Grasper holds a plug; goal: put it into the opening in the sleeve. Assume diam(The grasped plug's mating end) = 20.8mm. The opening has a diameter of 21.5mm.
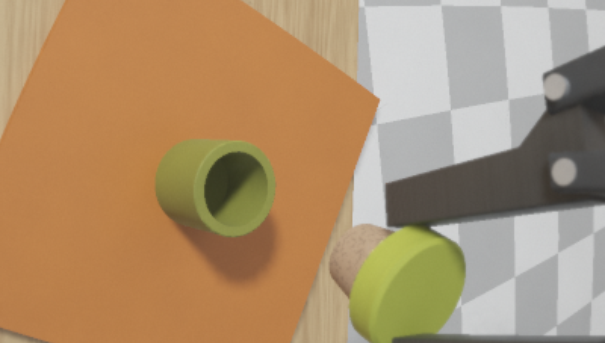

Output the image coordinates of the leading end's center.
[356, 254]
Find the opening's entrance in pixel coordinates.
[237, 189]
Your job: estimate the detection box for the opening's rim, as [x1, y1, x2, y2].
[204, 151, 267, 226]
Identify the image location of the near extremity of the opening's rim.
[204, 182]
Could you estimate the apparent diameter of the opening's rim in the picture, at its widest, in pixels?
76
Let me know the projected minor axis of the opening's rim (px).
63
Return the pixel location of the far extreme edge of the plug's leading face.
[379, 258]
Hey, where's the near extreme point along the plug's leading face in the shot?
[332, 251]
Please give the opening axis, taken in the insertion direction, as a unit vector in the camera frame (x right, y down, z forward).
[-0.63, -0.16, 0.76]
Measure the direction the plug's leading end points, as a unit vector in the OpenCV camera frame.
[-0.58, -0.42, 0.70]
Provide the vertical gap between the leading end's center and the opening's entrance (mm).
42.3
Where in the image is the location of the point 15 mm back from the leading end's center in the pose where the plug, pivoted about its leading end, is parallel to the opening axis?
[401, 265]
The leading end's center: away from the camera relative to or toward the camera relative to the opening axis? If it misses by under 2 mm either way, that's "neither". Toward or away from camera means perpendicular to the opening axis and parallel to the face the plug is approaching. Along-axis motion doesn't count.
away
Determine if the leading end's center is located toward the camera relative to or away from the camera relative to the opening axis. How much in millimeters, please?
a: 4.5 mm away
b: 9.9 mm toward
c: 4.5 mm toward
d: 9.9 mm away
d
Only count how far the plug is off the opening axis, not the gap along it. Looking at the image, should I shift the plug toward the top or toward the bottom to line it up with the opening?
Shift it toward the top of the image.
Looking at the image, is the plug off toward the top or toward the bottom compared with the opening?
It's off toward the bottom of the image.
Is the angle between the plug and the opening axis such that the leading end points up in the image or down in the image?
up
